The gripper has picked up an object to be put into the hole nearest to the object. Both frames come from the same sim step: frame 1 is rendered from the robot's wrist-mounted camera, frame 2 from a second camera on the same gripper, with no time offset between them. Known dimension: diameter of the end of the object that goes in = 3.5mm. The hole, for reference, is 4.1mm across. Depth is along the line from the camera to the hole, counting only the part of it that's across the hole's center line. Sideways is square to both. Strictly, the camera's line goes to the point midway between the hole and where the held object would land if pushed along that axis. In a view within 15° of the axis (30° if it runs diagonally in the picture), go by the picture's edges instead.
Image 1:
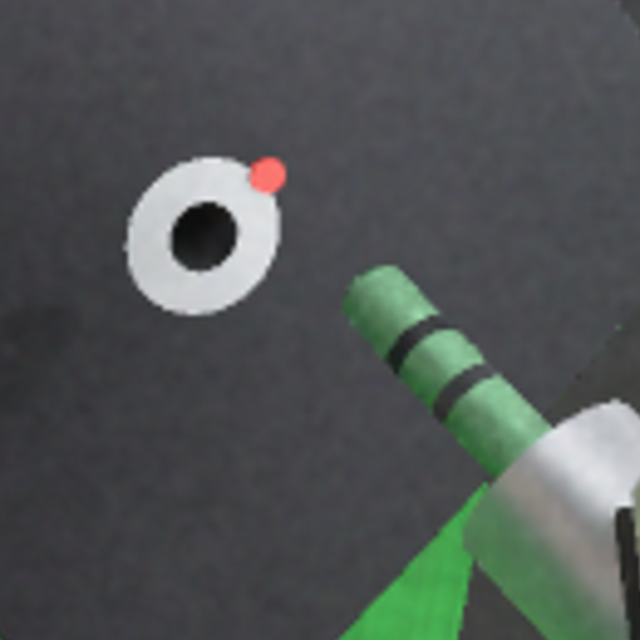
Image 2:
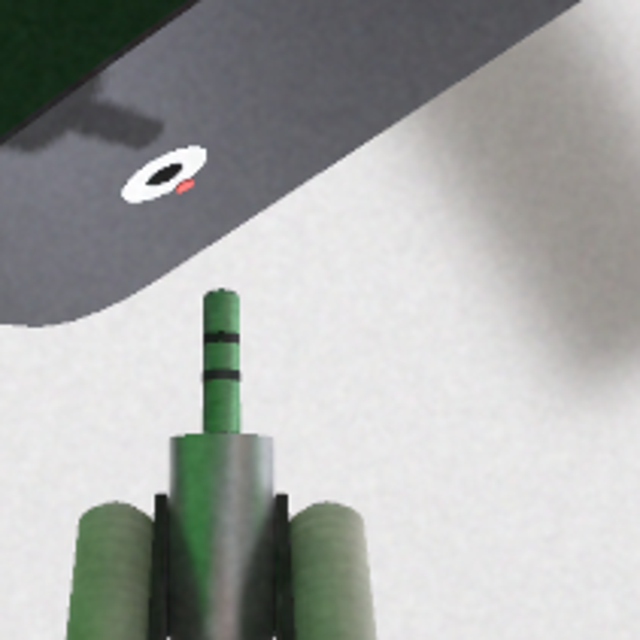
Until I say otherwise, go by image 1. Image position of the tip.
(365, 285)
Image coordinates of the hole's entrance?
(203, 236)
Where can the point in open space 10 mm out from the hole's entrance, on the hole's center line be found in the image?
(291, 294)
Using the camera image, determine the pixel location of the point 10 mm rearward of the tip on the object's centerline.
(493, 423)
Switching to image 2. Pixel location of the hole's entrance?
(164, 174)
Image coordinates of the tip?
(221, 292)
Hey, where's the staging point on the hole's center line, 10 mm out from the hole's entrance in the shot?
(214, 262)
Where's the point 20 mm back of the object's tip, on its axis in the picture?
(221, 504)
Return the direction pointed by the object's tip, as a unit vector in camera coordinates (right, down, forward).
[0.00, -0.95, 0.32]
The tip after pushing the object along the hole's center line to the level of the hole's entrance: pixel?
(163, 187)
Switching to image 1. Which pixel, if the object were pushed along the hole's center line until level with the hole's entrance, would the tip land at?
(253, 219)
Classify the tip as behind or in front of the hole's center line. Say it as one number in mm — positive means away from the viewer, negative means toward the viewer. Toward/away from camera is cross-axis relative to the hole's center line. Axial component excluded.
2.0
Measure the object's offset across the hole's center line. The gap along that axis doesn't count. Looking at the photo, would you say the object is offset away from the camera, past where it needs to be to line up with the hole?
Yes
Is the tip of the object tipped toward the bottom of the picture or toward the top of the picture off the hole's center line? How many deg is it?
Up, 15 deg
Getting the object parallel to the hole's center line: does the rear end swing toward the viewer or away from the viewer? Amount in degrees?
Toward, 24 deg
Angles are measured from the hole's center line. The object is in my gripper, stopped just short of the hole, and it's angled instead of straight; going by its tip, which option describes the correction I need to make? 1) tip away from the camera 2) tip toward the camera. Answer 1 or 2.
1
